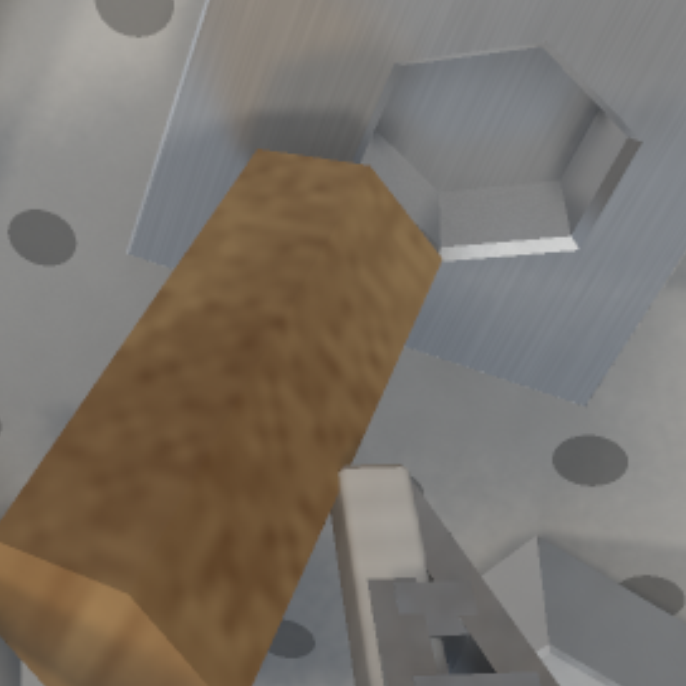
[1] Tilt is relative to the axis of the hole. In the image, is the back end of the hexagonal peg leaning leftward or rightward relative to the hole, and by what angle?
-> Leftward, 18°
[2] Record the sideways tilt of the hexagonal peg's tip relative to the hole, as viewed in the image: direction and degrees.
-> Right, 18°
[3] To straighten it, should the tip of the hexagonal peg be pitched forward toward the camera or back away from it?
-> The tip should be pitched back away from the camera.
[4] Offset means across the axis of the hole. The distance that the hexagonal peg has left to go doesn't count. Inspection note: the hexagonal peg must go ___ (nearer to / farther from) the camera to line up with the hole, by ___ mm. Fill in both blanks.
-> Nearer to, 3.0 mm
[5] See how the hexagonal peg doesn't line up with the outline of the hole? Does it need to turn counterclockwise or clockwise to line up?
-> counterclockwise
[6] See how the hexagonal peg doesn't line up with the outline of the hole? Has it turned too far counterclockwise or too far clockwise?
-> clockwise
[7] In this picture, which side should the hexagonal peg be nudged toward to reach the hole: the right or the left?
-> It should be nudged toward the right.
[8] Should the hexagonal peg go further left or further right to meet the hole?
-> right
